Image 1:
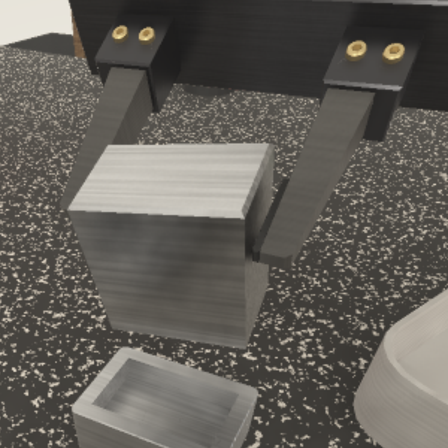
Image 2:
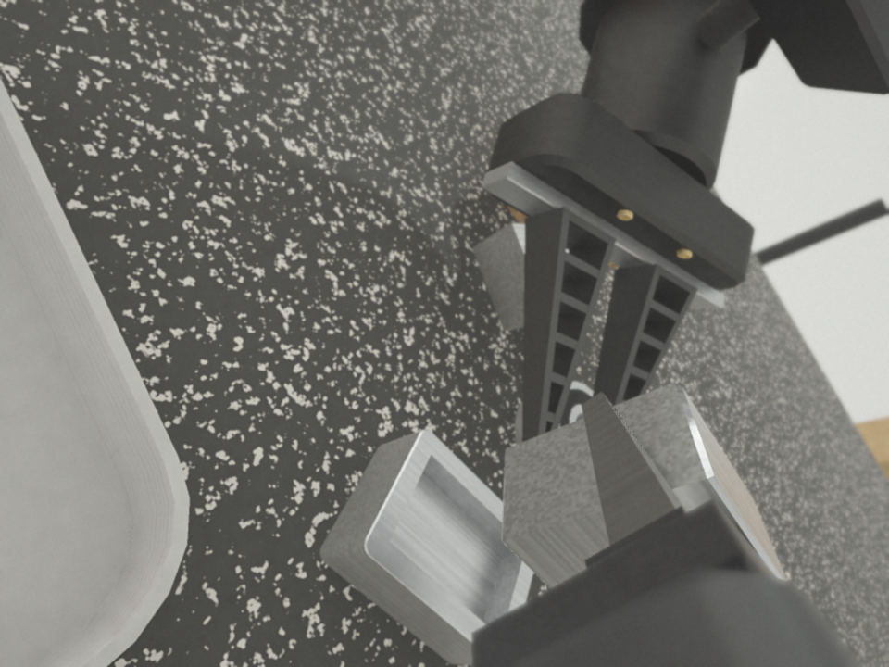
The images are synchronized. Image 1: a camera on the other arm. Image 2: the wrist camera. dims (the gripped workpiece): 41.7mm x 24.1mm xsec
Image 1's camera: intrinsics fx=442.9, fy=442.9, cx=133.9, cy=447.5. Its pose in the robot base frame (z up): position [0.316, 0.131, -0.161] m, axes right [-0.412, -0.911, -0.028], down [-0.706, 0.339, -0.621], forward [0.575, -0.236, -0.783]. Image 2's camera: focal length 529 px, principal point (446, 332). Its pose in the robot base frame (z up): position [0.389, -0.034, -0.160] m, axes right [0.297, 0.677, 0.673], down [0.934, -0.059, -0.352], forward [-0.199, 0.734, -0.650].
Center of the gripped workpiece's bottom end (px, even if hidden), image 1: (188, 310)
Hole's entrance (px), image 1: (165, 399)
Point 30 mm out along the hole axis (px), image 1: (168, 330)
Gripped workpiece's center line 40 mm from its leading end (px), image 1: (168, 182)
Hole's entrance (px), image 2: (465, 544)
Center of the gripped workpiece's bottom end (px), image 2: (550, 543)
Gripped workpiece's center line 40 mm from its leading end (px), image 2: (726, 492)
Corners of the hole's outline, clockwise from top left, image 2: (431, 454), (526, 546), (501, 637), (389, 541)
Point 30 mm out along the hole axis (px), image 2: (549, 532)
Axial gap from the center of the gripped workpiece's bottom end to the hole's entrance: 34.7 mm
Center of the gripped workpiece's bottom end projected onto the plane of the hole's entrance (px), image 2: (449, 555)
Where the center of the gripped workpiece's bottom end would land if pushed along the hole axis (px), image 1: (182, 392)
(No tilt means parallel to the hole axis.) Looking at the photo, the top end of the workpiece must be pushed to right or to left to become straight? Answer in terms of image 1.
right
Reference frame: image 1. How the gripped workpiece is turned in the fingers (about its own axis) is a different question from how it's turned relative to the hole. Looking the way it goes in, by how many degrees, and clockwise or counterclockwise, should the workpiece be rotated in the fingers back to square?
It should be rotated 5° clockwise back to square.
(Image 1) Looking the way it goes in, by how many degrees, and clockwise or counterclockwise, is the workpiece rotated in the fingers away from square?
It's rotated 5° counterclockwise away from square.
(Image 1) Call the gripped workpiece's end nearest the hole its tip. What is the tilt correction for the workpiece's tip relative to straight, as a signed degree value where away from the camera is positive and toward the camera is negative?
-11°
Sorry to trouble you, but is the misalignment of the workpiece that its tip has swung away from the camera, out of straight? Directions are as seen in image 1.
Yes
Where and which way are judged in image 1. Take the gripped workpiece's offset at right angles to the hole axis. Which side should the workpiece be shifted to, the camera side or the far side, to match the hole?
The camera side, 4.0 mm.
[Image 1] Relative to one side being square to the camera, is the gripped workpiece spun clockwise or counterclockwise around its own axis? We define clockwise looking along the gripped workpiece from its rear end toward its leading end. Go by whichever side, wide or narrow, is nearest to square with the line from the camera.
Clockwise
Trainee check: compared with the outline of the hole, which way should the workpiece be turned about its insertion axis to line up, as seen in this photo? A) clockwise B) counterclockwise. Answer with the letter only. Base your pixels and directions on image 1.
A
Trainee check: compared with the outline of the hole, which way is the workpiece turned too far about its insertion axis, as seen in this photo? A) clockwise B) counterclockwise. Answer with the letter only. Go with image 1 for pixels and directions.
B
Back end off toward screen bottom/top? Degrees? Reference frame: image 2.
Toward screen top, 8°
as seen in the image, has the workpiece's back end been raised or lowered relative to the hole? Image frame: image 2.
it's been raised.
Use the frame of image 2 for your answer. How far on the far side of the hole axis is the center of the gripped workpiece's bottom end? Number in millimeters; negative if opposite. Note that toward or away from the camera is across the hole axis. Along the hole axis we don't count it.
-6.7
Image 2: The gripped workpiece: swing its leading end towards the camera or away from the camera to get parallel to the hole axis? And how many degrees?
Away, 13 deg
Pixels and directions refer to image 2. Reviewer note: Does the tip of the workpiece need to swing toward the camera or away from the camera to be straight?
The tip needs to swing 13° away from the camera.
